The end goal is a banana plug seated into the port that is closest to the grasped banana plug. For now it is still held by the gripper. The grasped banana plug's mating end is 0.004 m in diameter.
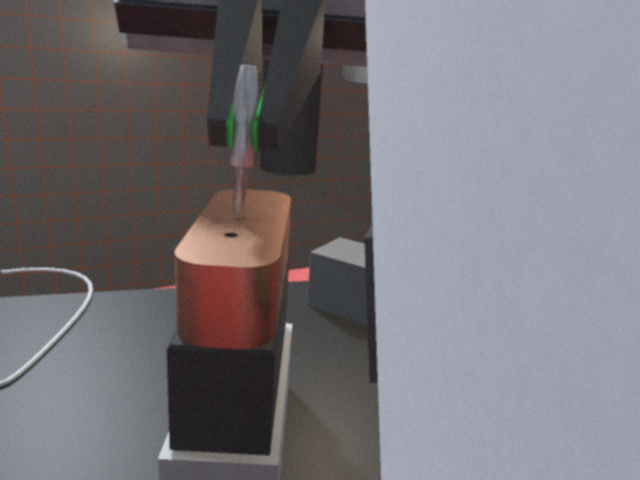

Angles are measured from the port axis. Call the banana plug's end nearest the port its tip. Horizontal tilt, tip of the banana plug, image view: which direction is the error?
Left
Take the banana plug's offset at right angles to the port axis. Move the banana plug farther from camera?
Yes
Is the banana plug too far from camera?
No
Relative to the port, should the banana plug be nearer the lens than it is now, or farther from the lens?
Farther
